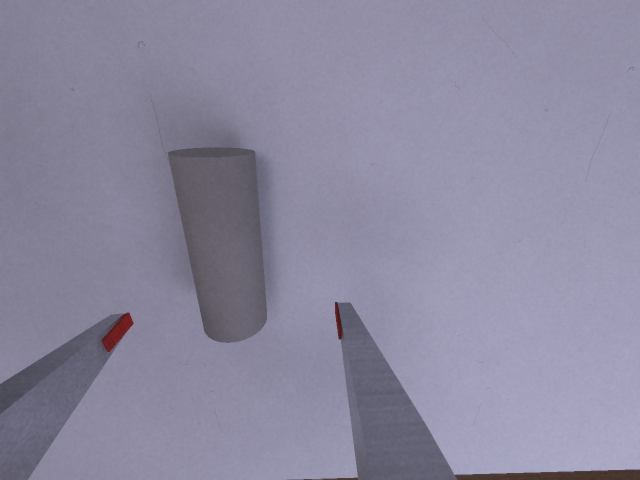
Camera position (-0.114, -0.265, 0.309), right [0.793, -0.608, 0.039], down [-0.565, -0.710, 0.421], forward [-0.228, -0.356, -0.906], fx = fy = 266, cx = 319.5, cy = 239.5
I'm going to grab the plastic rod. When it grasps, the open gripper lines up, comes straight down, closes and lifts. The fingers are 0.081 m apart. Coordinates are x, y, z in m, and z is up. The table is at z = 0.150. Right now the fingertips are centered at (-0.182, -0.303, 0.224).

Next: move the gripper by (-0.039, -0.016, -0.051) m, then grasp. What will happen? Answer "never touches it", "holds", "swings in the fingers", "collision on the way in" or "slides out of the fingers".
holds

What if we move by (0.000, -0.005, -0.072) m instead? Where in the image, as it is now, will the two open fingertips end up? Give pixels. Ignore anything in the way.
(205, 246) and (329, 240)

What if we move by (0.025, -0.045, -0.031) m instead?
(266, 307) and (414, 299)
